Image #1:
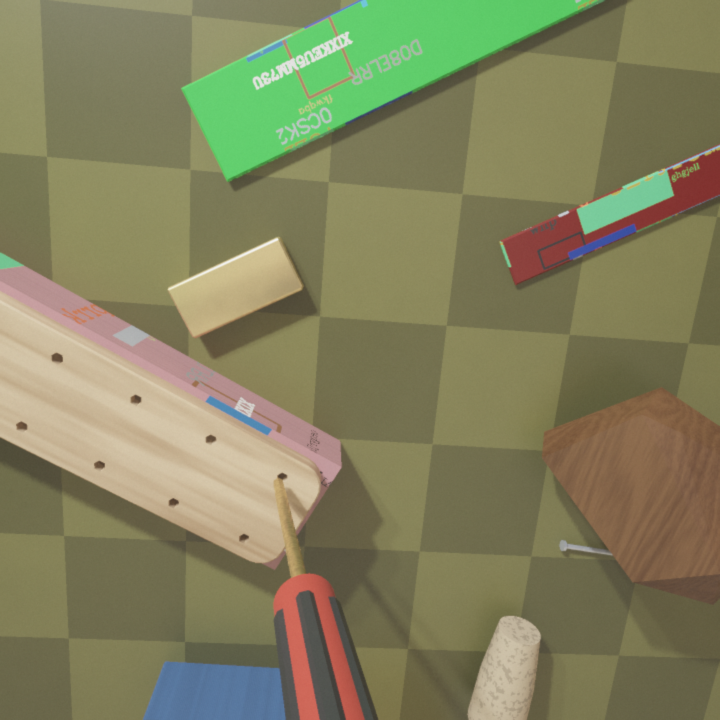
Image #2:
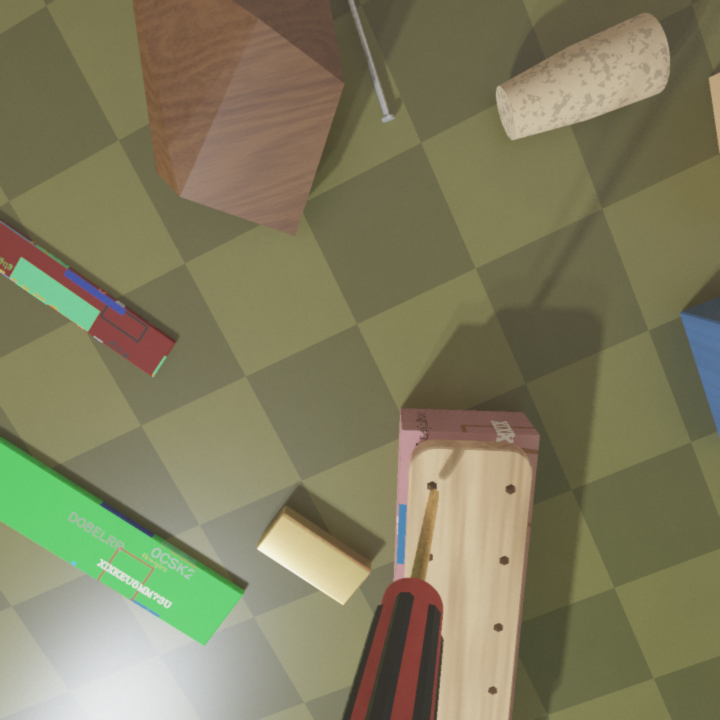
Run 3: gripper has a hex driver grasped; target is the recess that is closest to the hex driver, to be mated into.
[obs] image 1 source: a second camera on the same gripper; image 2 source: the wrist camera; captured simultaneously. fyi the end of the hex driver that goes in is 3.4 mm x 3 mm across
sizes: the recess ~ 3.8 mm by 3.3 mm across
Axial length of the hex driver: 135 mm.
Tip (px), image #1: [278, 482]
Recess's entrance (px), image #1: [282, 477]
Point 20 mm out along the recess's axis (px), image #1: [276, 508]
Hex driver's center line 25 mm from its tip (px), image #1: [285, 515]
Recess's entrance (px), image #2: [432, 486]
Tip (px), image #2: [434, 493]
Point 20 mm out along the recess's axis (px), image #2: [437, 516]
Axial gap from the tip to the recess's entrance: 3.3 mm
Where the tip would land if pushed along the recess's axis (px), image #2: [433, 488]
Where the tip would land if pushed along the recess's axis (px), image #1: [278, 477]

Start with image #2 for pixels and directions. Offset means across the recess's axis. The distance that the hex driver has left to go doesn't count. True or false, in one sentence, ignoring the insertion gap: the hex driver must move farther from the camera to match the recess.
False, it must not move farther from the camera.

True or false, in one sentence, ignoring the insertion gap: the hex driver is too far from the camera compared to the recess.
True, it is too far from the camera.

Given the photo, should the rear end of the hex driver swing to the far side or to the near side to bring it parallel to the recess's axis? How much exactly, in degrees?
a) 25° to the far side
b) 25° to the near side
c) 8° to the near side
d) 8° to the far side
d

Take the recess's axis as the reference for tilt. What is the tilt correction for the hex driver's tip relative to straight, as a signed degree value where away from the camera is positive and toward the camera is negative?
-8°

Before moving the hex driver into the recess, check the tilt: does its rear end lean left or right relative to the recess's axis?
Left

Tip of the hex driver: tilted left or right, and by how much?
Right by 7°

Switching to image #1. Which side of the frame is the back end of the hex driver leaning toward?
Right

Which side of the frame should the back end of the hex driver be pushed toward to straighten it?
Left

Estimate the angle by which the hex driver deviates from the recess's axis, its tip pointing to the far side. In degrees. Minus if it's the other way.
6
